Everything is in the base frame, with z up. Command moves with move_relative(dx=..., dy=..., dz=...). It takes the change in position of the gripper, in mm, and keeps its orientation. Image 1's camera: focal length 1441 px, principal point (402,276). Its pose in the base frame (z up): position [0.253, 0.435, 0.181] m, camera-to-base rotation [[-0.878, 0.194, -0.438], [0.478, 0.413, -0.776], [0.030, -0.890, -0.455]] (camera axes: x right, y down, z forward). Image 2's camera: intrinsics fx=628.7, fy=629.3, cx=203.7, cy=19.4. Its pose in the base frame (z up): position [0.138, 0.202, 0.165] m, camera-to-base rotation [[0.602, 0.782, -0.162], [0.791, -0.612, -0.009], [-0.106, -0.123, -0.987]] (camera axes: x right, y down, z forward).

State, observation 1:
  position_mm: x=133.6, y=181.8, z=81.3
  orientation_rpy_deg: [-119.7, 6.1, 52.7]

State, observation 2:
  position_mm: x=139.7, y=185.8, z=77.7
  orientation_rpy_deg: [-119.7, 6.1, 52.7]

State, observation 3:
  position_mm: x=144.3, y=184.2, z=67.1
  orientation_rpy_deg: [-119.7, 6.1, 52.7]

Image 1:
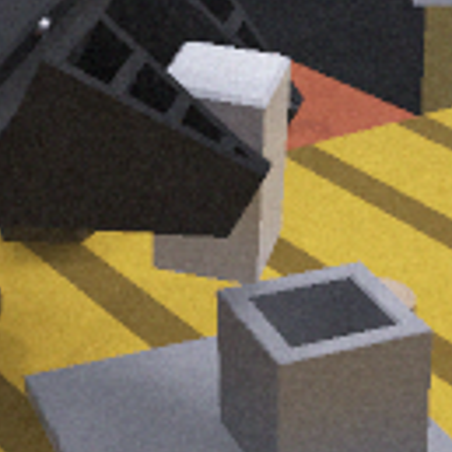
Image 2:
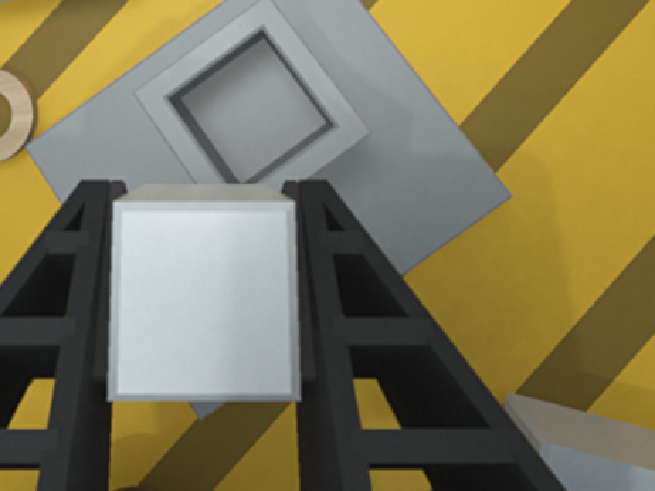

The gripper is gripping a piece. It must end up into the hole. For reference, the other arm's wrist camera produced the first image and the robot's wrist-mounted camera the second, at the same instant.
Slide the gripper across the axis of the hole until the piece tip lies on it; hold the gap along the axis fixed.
move_relative(dx=-14.3, dy=21.3, dz=0.0)
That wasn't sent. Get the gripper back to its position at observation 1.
move_relative(dx=-10.7, dy=-2.4, dz=14.2)
